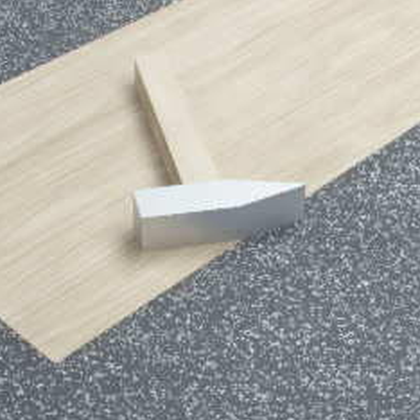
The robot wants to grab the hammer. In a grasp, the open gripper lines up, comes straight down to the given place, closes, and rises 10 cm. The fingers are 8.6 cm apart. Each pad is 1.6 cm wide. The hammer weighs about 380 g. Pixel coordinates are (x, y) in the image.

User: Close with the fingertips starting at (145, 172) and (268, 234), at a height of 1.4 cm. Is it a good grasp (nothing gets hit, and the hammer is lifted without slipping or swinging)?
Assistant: Yes
